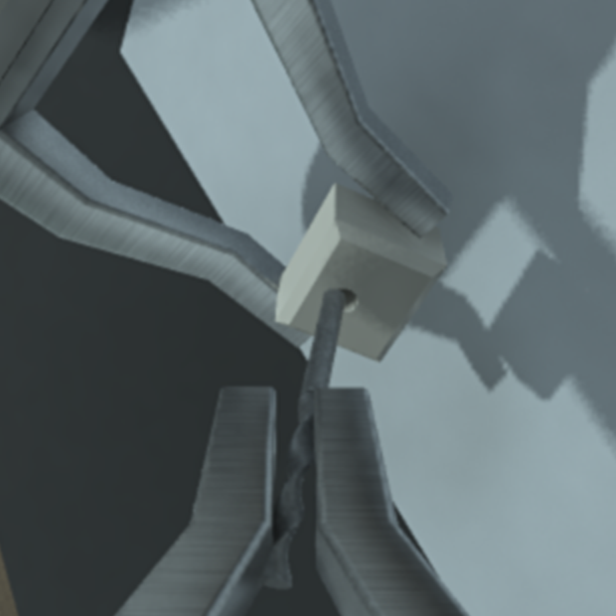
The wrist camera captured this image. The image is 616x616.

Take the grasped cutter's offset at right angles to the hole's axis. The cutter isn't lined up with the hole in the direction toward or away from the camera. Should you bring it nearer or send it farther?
Farther
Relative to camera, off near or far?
Near
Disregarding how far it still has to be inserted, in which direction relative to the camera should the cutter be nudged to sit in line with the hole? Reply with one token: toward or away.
away
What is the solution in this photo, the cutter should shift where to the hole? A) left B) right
B
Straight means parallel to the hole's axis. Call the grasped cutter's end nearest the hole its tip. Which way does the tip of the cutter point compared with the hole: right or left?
Right
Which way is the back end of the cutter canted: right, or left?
It's canted left.
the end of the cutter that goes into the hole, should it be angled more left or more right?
left
